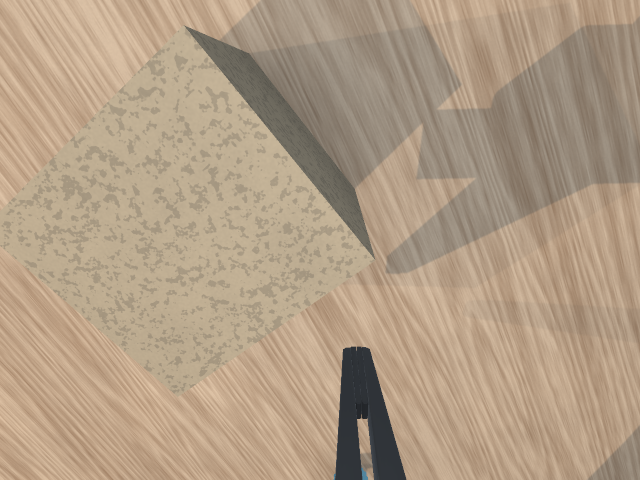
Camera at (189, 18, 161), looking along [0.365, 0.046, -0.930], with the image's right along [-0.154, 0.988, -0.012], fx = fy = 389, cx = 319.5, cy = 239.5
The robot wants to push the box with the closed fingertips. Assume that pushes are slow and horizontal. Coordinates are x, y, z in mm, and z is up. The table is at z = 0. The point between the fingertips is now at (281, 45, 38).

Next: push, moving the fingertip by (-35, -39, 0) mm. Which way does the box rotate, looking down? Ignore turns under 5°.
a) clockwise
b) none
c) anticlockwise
b

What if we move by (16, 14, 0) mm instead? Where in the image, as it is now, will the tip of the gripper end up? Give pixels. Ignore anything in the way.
(383, 390)
